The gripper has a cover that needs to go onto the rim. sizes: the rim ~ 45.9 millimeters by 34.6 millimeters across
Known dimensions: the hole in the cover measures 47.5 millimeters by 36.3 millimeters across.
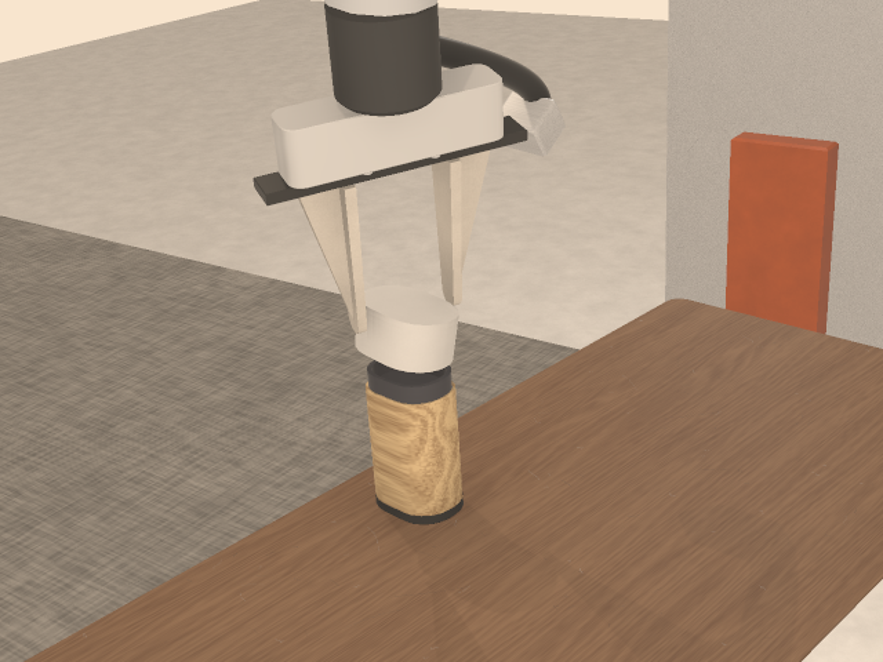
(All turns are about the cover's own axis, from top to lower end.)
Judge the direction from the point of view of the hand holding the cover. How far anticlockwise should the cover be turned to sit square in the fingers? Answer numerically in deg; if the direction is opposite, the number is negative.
-25
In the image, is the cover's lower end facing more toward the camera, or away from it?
away
